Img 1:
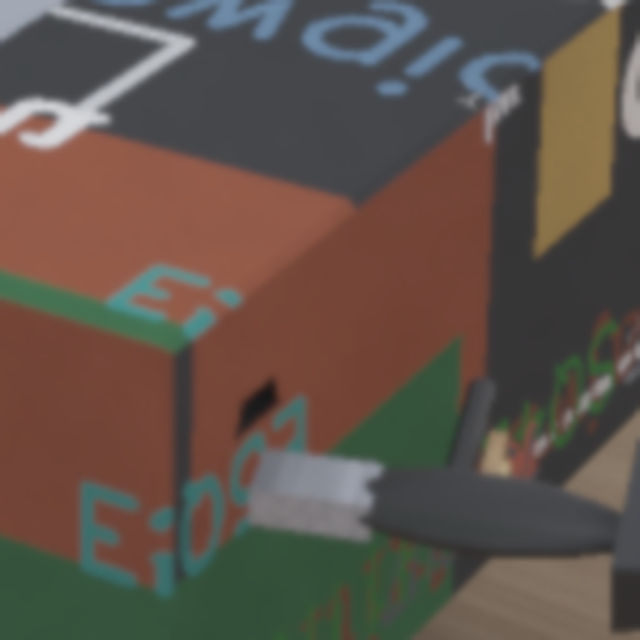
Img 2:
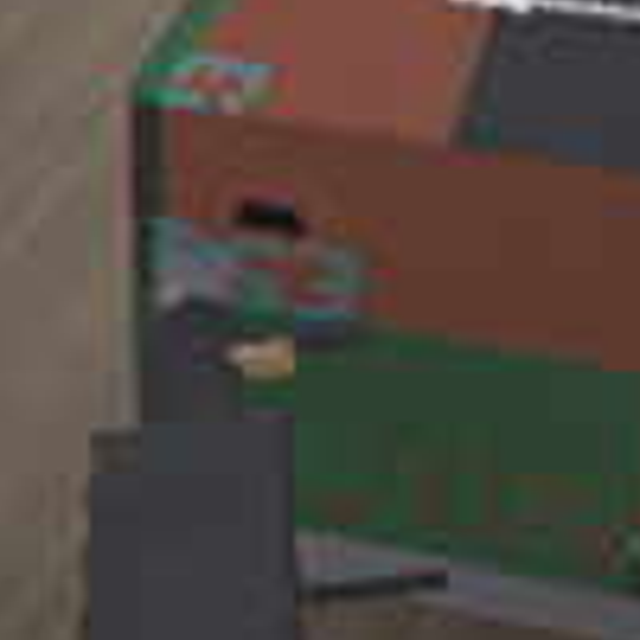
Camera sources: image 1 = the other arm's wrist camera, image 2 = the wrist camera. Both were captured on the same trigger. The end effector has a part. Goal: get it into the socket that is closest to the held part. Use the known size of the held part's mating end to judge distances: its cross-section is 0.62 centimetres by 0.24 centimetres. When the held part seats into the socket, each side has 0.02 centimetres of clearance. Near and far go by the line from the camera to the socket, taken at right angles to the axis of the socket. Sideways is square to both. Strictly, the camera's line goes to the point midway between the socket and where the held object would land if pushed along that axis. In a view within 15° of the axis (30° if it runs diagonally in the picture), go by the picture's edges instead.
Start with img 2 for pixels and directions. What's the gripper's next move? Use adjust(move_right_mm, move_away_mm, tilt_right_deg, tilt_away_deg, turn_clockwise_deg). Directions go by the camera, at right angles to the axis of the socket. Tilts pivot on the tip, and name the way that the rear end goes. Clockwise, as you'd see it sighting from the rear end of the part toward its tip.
adjust(4.5, -4.3, -15, 7, 10)

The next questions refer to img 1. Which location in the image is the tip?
(257, 482)

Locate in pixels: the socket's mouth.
(257, 405)

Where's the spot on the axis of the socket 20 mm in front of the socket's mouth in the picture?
(513, 484)

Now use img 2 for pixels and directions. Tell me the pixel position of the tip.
(191, 252)

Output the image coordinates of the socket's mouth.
(269, 218)

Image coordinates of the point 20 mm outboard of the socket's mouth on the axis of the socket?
(201, 363)

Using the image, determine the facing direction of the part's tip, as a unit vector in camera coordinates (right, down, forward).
[0.00, -0.48, 0.88]

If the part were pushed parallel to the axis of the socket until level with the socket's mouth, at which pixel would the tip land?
(203, 230)

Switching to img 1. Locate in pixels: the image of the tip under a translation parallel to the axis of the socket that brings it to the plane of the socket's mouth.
(216, 469)
